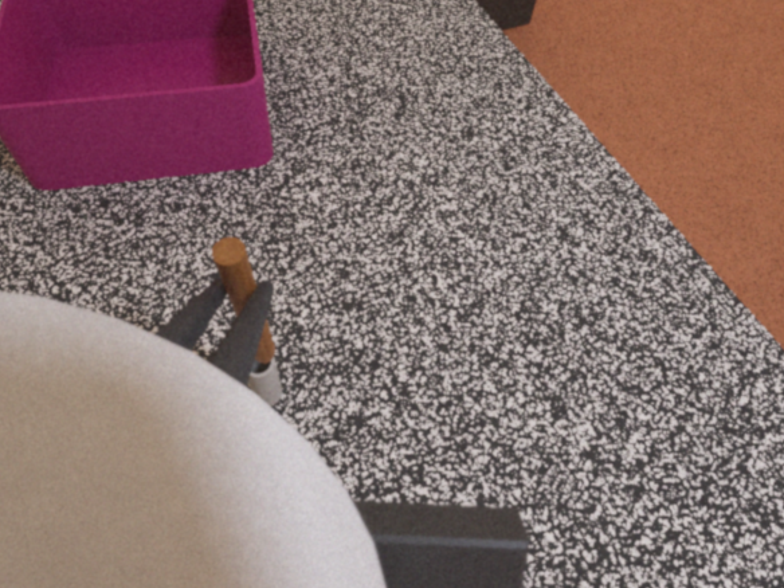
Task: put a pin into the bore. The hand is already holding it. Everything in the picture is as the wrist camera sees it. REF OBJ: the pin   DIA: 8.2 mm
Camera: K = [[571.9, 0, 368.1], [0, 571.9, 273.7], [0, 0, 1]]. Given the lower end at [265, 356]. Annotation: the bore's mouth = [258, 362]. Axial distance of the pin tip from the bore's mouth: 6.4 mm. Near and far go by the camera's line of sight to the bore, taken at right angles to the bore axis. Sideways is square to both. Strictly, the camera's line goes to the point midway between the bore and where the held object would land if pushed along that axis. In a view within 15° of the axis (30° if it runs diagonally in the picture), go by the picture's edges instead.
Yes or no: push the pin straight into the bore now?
No. Tilt the pin's top 3° away from the viewer, pivoting on its lower end. Shift the pin 2.9 mm to the left and 1.6 mm away from the viewer. Then guide it straight in.
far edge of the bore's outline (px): [255, 351]
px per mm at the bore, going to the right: 2.9
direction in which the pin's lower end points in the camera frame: [-0.03, 0.50, 0.87]
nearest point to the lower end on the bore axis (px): [256, 354]
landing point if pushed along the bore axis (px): [267, 363]
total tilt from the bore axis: 3°
